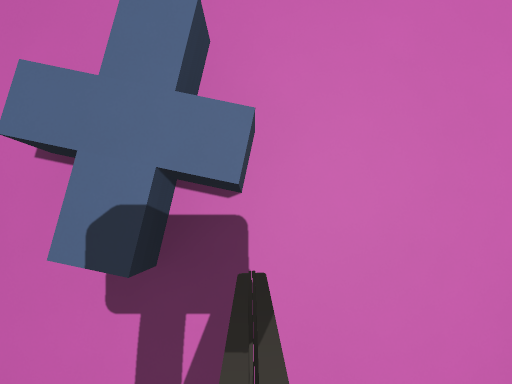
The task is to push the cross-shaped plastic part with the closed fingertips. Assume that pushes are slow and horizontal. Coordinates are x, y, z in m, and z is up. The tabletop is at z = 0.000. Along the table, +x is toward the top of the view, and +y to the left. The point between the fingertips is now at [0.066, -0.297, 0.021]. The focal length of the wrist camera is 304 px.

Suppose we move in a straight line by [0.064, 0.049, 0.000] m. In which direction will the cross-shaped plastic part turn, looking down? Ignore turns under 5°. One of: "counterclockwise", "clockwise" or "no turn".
no turn

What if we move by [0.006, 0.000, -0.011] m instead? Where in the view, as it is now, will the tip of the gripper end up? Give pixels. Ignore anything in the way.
[252, 256]

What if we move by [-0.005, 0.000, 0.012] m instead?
[252, 310]
